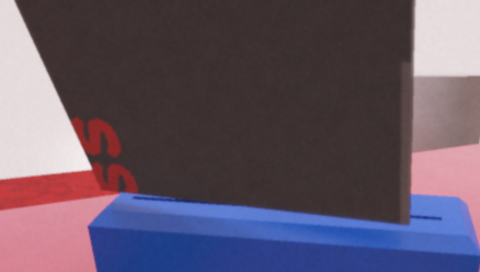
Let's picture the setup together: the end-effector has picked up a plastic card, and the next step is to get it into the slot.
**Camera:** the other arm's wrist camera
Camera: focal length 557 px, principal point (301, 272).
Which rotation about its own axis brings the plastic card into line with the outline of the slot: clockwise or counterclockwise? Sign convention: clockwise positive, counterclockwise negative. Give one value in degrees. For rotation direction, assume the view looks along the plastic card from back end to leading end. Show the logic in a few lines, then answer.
Across its leading end, its midline runs from (109, 190) to (400, 223)
Matched to the slot, that would run from (96, 208) to (403, 202)
So it's rolled about 11° clockwise
So: -11

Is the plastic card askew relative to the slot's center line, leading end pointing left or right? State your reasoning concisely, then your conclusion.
Leading end at (242, 205)
20 mm back along its center line: (214, 90)
If it were straight, that would be at (236, 77)
The difference has a component of 21.3 px left
At about 7.19 px/mm, that's 21.3 / 7.19 = 3.0 mm
Its back end leans asin(3.0 / 20) = 9° that way, so its leading end points right
So: Right

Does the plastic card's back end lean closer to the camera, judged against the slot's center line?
Yes

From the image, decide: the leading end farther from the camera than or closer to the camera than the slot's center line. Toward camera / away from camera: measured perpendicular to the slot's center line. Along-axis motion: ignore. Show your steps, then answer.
Leading end at (242, 205), slot at (282, 207)
Gap along the axis ≈ 2.9 mm
Pushed straight in, it lands at (243, 222)
Its miss has a component of 13.5 px closer to the camera
Scale that way ≈ 2.51 px/mm
Offset = 13.5 / 2.51 = 5.4 mm
So: Closer

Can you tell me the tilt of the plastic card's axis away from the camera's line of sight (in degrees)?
53
